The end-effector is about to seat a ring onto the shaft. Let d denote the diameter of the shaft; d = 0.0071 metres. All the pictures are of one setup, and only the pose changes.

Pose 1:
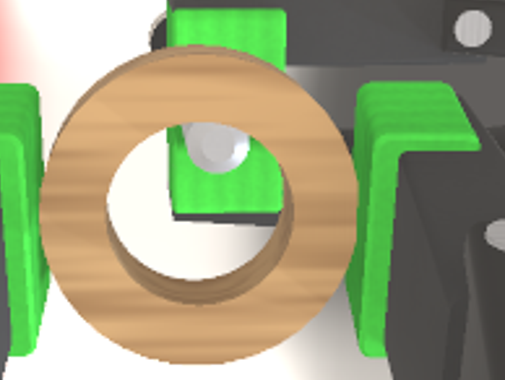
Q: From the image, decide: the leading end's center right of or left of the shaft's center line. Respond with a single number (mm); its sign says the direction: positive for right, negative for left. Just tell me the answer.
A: -3

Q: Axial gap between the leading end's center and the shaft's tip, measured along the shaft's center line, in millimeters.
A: Hard to tell from nearly end-on: probably 4 to 19 mm. A side view would settle it.

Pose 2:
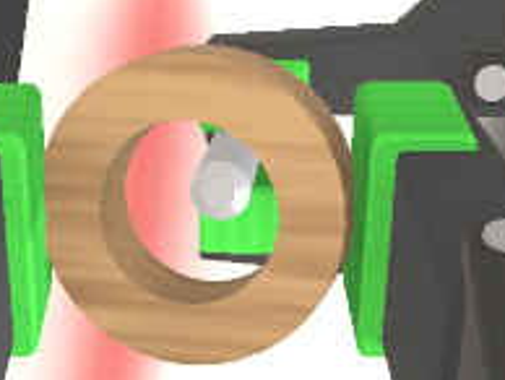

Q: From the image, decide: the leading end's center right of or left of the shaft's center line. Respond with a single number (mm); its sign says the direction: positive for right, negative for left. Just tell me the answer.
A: 0

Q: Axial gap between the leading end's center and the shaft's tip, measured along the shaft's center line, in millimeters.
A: Hard to tell from nearly end-on: probably 9 to 24 mm. A side view would settle it.

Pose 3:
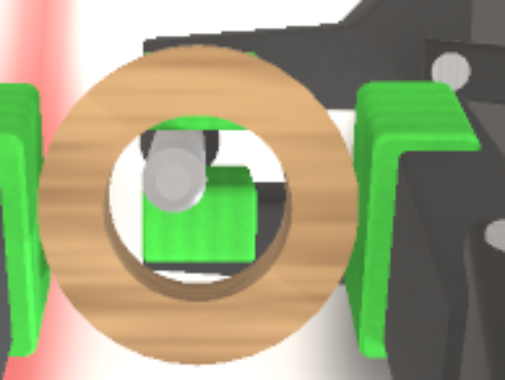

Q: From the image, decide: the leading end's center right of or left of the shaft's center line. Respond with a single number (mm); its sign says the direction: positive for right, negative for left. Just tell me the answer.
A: +3

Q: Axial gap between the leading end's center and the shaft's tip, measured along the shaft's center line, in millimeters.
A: Hard to tell from nearly end-on: probably 0 to 13 mm. A side view would settle it.

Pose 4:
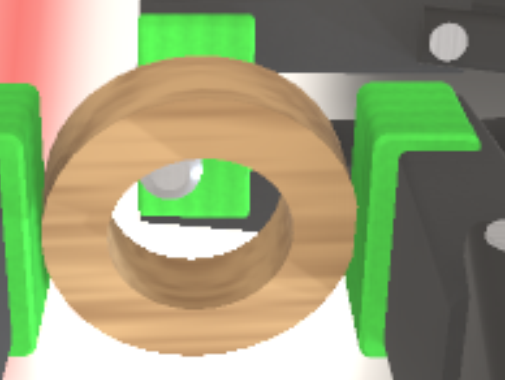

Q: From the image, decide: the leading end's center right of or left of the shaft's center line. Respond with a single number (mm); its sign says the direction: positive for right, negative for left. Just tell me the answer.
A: +3

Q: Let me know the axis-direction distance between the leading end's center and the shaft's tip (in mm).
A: 5

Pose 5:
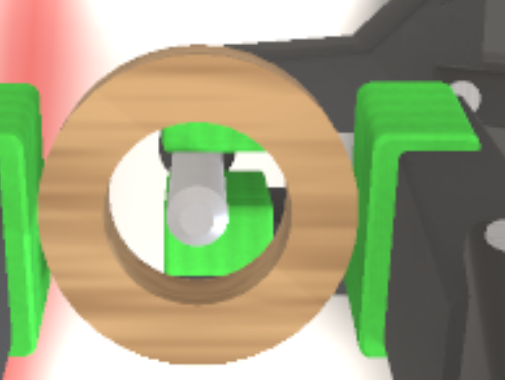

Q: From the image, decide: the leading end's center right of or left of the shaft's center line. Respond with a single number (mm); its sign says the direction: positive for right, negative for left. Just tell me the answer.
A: 0

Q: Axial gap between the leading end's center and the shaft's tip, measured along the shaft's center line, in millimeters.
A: Hard to tell from nearly end-on: probably 4 to 19 mm. A side view would settle it.

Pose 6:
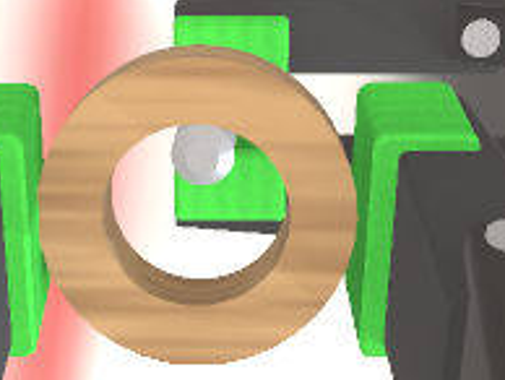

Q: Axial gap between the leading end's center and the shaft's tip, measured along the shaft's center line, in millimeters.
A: Hard to tell from nearly end-on: probably 2 to 17 mm. A side view would settle it.

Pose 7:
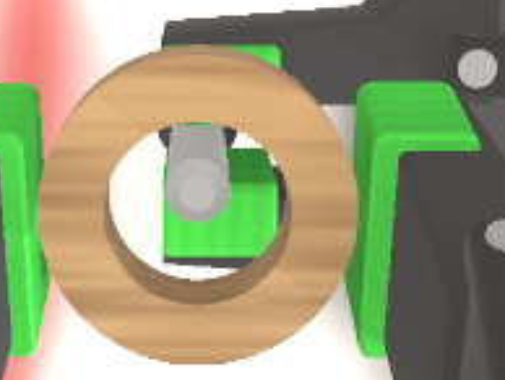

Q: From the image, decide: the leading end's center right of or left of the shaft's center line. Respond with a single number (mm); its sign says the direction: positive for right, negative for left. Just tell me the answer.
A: 0

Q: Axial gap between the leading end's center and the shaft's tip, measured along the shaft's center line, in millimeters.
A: Hard to tell from nearly end-on: probably 0 to 10 mm. A side view would settle it.

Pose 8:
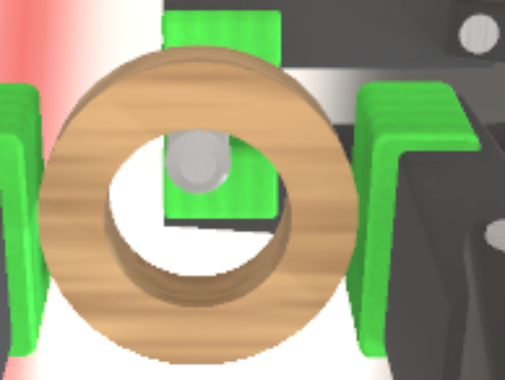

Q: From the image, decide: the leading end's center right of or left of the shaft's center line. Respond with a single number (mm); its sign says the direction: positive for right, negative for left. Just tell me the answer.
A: 0

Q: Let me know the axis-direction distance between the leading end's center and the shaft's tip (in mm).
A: 2
